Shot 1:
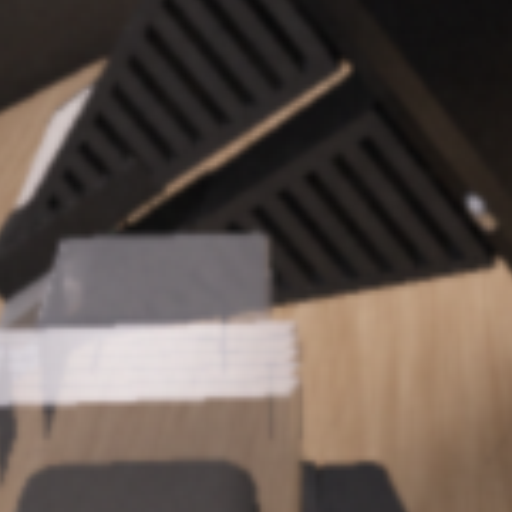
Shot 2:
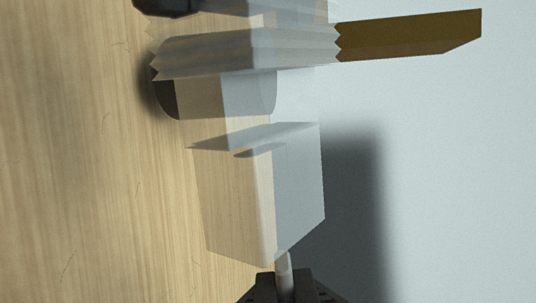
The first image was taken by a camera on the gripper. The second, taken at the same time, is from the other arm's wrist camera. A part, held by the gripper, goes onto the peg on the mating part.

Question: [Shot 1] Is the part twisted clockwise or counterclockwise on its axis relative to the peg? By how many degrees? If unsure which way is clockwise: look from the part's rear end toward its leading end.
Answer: Clockwise, 37°
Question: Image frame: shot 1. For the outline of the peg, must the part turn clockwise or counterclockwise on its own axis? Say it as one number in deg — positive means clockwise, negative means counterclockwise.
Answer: -37
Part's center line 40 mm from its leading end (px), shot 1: (143, 488)
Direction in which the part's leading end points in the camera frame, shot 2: [0.09, 0.97, 0.22]
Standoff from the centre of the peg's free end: 1.7 cm
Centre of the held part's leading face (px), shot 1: (168, 295)
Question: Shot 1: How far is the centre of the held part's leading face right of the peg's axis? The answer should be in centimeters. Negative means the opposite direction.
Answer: 1.4
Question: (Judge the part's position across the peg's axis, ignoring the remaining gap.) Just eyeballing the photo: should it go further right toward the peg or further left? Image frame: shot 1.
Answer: It should go further left.
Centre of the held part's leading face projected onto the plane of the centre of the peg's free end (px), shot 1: (176, 235)
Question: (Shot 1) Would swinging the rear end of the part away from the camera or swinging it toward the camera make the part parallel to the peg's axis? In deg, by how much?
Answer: 0°
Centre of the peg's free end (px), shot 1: (38, 317)
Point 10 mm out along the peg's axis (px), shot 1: (27, 353)
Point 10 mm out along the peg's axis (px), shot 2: (279, 225)
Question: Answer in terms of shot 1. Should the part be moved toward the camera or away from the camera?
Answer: away from the camera
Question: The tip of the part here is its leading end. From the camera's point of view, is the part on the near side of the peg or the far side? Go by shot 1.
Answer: The near side.
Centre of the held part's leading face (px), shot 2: (269, 233)
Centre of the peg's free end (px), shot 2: (282, 260)
